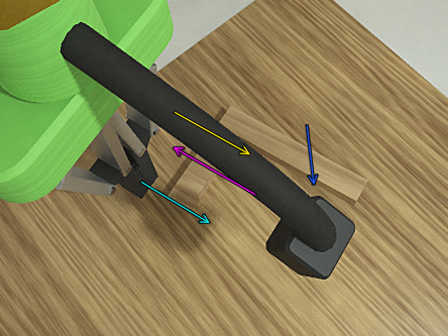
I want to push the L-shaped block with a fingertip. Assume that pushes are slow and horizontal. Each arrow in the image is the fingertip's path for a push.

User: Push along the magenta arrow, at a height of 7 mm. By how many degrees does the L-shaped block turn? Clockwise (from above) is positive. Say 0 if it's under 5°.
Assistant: 14
